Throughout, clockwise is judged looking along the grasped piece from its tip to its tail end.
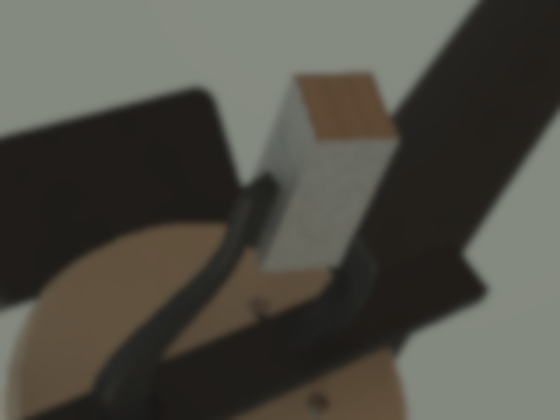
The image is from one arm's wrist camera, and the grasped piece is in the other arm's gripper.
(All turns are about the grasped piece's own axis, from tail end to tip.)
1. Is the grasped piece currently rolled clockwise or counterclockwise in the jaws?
clockwise

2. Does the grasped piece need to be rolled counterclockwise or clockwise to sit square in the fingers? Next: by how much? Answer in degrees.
counterclockwise, 17°
